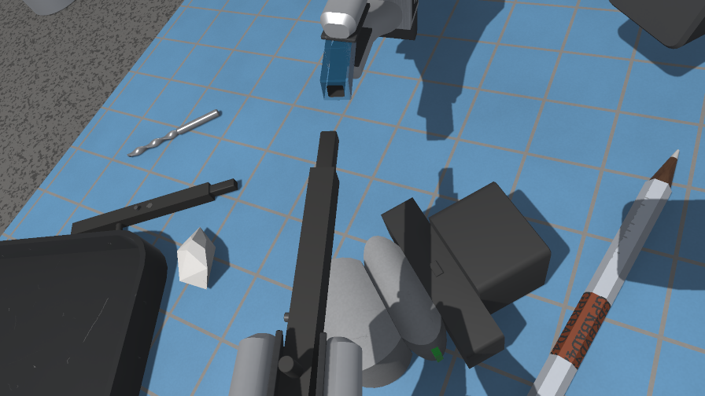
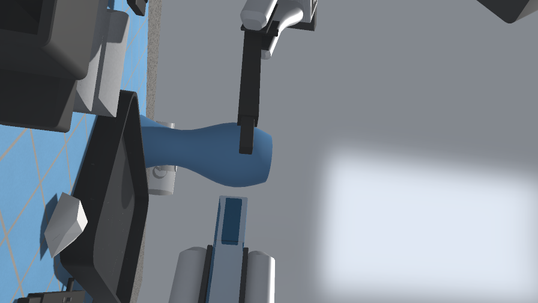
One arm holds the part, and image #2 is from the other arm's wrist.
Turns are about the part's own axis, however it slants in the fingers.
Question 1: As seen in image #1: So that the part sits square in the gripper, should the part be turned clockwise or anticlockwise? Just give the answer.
clockwise

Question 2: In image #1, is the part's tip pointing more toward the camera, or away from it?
away

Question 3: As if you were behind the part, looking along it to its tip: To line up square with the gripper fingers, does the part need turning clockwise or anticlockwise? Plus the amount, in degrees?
clockwise, 12.6°

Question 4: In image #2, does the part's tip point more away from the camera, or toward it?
toward
